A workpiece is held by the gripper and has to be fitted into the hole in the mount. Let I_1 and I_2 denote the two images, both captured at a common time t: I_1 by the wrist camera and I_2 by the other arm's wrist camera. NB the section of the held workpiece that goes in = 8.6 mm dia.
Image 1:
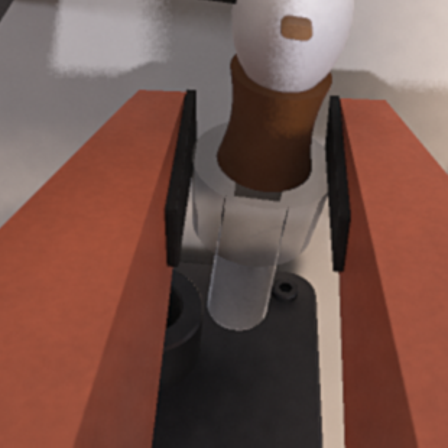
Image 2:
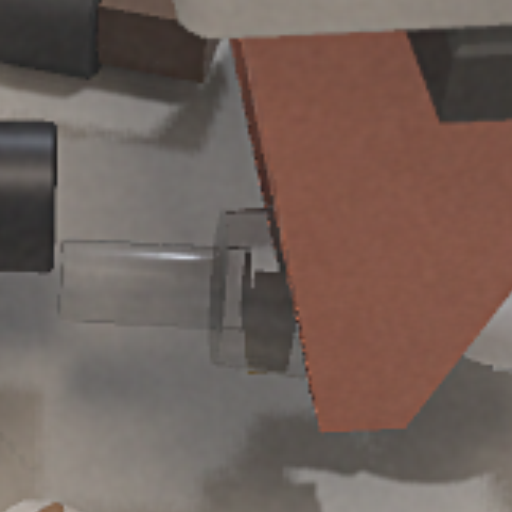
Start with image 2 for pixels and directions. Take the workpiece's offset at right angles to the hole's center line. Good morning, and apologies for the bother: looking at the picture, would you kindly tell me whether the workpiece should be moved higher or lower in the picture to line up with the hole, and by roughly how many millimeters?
Higher, by 8.7 mm

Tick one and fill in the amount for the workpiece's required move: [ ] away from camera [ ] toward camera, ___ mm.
Away from camera, 9.4 mm

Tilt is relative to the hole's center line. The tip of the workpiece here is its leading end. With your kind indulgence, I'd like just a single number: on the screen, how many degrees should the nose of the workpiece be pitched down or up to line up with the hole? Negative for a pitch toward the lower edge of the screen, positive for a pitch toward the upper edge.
-2°

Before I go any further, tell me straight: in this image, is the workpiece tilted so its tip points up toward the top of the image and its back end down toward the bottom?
Yes

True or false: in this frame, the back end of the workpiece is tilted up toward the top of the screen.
False
